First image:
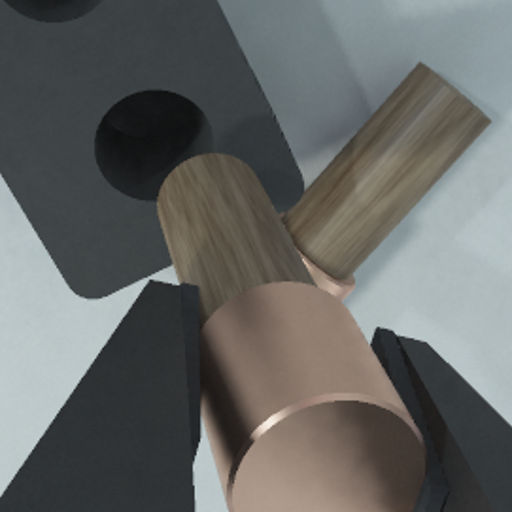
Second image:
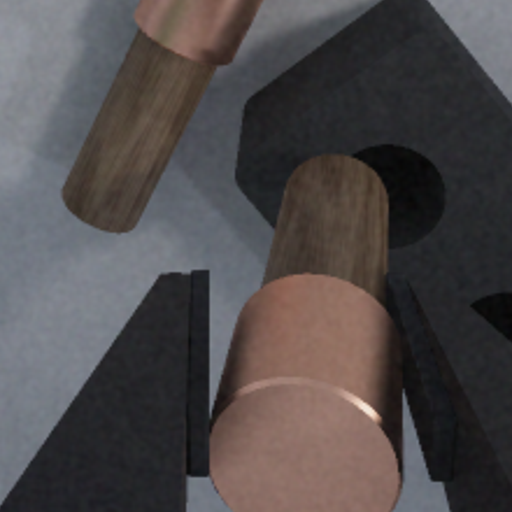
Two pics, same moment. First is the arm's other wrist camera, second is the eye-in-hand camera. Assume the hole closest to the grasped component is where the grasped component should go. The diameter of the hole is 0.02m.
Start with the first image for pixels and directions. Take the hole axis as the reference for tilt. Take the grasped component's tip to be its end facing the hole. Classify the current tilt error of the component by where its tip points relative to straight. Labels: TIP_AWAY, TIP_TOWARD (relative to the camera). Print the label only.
TIP_TOWARD
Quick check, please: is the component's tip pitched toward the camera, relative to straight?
Yes
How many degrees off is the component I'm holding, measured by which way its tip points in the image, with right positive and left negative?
-5.1°
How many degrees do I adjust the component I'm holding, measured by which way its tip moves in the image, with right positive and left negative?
5.1°
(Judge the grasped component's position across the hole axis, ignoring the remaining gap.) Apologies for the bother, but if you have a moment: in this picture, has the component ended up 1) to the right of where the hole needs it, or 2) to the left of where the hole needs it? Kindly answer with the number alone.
1
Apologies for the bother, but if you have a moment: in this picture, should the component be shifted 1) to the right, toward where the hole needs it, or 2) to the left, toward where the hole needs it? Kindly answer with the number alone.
2
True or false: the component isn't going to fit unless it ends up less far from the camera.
True
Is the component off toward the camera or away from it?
away
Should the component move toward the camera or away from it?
toward
